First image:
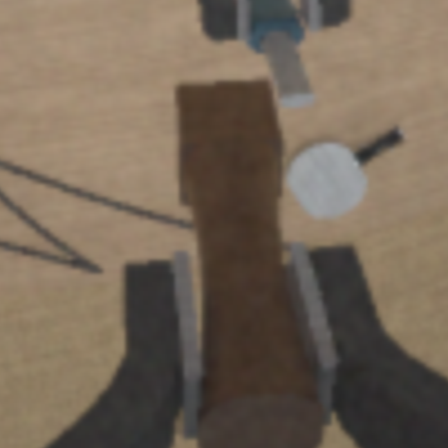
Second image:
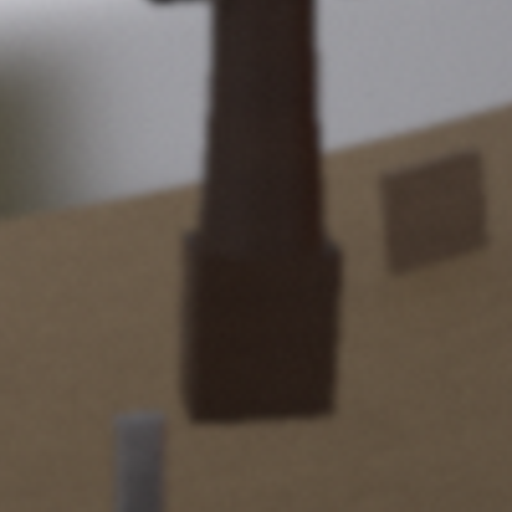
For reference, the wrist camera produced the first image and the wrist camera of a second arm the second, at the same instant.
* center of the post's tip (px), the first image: (297, 100)
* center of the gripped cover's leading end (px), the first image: (223, 110)
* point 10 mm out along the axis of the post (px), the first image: (308, 131)
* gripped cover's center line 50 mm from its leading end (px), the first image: (247, 310)
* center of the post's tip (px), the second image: (139, 417)
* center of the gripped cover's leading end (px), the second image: (254, 402)
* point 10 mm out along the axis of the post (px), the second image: (137, 331)
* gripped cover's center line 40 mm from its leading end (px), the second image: (263, 35)
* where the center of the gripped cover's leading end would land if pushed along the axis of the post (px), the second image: (253, 406)
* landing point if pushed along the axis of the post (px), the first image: (222, 109)
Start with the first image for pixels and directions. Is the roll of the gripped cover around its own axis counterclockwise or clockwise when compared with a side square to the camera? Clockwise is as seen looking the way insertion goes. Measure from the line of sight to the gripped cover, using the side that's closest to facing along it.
clockwise
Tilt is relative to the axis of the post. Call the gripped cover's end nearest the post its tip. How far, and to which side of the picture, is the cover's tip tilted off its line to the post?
2° to the right
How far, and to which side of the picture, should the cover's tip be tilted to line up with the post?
2° to the left
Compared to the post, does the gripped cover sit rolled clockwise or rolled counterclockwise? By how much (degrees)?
0 deg
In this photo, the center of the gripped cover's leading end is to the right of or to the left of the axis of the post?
left
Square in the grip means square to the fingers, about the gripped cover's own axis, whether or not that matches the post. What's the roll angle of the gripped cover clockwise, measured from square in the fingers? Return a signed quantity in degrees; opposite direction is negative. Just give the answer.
0
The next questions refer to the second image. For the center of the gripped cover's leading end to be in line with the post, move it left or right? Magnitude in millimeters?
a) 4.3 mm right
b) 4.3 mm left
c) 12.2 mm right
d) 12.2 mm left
d
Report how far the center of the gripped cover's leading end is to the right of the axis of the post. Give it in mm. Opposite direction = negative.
+12.2
